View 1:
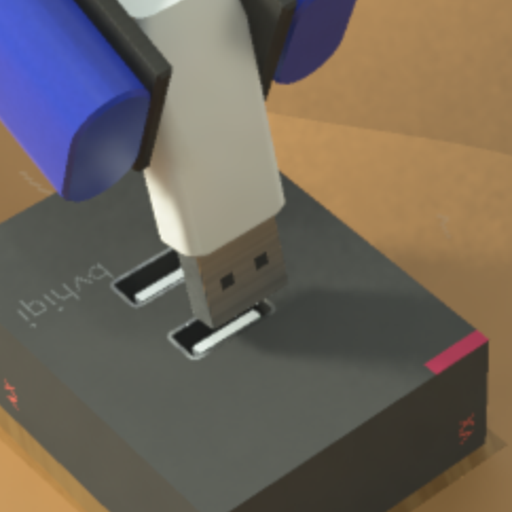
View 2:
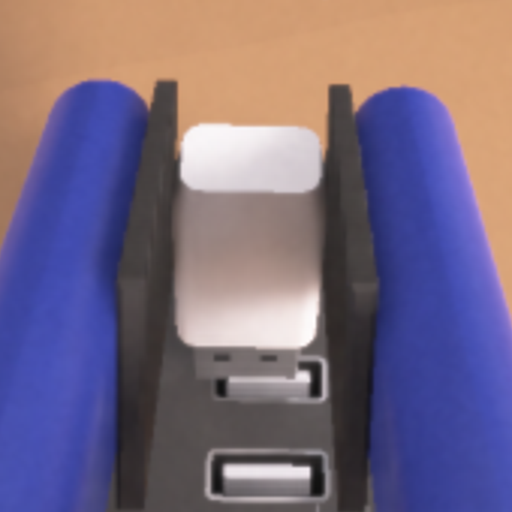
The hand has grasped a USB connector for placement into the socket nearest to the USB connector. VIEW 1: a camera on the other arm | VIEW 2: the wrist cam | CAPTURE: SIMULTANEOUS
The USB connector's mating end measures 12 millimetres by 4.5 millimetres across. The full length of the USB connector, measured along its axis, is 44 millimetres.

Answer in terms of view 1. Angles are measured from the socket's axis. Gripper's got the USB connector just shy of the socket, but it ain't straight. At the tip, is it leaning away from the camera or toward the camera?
Toward
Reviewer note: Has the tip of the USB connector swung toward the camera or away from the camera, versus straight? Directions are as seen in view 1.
The tip has swung 9° toward the camera.
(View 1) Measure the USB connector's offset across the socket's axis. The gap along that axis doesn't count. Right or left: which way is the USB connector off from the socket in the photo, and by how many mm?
Right, 2.7 mm
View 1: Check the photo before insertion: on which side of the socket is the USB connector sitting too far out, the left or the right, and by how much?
The right, 2.7 mm
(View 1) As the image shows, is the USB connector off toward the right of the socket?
Yes
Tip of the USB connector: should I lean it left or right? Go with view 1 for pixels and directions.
Left.
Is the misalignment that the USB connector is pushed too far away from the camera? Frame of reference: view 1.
Yes
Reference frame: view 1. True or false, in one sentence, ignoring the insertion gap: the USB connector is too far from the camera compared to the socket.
True, it is too far from the camera.
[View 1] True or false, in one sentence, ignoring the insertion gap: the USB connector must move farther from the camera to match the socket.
False, it must not move farther from the camera.
